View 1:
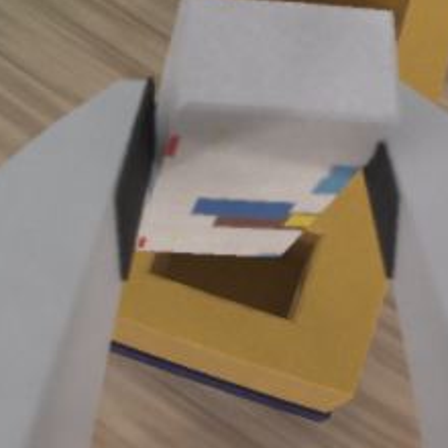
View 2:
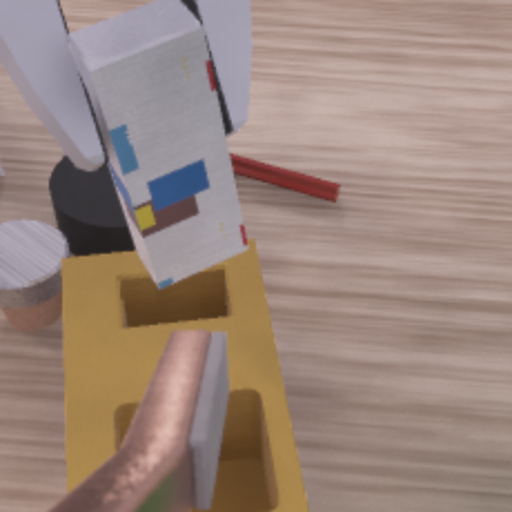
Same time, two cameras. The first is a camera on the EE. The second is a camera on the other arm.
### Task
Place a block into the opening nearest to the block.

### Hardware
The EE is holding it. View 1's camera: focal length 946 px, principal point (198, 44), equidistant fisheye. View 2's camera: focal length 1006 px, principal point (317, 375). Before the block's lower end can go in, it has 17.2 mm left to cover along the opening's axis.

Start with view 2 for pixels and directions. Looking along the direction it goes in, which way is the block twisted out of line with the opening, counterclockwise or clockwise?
It's twisted 18.4° counterclockwise out of line.

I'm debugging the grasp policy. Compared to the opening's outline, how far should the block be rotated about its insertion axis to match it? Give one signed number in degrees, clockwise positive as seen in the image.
18.4°

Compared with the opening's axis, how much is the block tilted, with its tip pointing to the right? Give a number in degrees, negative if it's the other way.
6.8

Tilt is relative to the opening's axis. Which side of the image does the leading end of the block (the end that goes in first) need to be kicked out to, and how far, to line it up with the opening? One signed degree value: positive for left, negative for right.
6.8°

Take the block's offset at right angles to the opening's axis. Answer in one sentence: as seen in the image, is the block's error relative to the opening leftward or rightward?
Its error is rightward.

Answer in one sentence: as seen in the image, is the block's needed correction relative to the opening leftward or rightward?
Its needed correction is leftward.

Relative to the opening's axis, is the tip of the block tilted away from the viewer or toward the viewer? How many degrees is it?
Away, 1.7°

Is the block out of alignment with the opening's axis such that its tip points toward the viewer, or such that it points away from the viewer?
Away
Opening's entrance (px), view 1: (235, 253)
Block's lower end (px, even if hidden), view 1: (208, 215)
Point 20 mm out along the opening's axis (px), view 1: (240, 227)
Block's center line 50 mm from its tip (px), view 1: (257, 123)
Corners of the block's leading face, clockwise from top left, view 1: (143, 176), (274, 184), (274, 253), (140, 247)
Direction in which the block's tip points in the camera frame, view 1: [-0.13, 0.43, 0.89]
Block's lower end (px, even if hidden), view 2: (193, 253)
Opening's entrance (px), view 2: (174, 295)
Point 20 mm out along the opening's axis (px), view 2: (168, 246)
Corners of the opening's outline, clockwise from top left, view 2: (118, 277), (224, 266), (231, 313), (122, 326)
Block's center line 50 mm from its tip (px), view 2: (155, 112)
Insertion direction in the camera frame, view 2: [-0.02, 0.64, 0.77]
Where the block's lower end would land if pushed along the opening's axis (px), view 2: (197, 295)
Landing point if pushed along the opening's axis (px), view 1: (207, 238)
